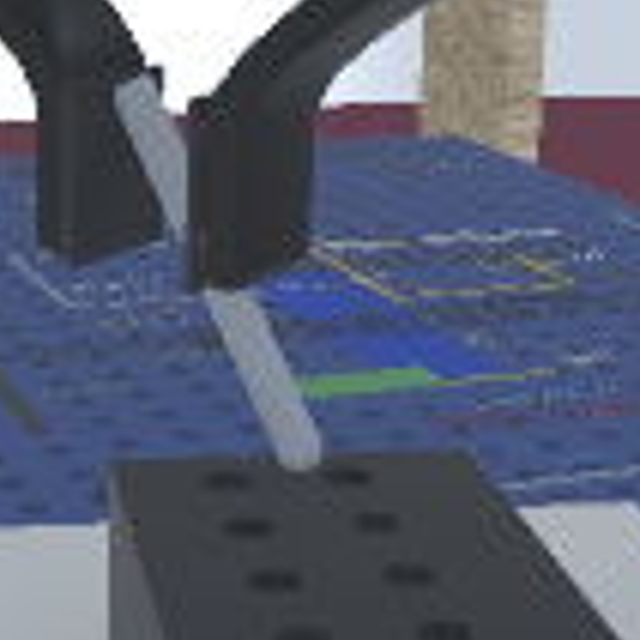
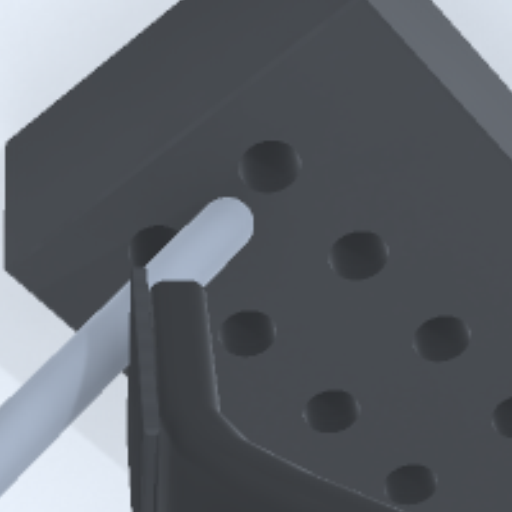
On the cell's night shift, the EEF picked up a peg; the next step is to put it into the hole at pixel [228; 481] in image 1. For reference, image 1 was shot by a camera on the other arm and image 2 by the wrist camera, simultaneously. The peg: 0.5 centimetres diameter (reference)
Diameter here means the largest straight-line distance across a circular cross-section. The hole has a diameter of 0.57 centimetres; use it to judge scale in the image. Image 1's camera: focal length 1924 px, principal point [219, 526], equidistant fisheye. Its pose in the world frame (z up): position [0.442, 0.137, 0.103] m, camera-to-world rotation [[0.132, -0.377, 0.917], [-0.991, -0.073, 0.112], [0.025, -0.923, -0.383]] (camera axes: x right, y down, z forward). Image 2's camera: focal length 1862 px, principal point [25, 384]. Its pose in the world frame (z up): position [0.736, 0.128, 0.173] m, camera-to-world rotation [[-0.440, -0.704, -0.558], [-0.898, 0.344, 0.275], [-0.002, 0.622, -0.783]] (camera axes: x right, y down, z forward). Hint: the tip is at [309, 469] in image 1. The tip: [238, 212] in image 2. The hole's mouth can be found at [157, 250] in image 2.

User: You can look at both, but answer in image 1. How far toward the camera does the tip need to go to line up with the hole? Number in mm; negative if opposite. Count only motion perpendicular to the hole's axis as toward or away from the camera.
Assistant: 1
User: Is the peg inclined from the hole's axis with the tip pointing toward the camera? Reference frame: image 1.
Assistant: yes
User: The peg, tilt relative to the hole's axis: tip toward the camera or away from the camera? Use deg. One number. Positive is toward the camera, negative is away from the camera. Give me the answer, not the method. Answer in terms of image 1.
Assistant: 19
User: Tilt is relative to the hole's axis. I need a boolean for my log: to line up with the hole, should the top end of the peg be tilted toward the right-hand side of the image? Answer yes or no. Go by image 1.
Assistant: yes
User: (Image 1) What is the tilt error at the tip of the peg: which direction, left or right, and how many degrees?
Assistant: Right, 27°
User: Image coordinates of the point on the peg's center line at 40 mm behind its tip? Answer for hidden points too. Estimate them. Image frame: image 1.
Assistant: [159, 144]
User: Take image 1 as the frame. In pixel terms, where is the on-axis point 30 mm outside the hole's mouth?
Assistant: [235, 217]
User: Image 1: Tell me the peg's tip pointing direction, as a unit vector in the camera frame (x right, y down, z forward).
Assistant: [0.42, 0.91, 0.05]
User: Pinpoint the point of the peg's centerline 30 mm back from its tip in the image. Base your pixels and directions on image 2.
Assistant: [72, 378]
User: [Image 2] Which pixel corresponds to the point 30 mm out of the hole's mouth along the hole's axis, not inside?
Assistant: [176, 455]
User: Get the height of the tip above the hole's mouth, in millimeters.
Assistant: 1 mm
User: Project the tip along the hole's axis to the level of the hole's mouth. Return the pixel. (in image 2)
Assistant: [237, 204]
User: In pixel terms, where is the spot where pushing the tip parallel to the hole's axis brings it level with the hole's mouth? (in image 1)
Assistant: [308, 481]
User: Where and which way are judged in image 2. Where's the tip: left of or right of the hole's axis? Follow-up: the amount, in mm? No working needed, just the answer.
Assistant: right, 8 mm
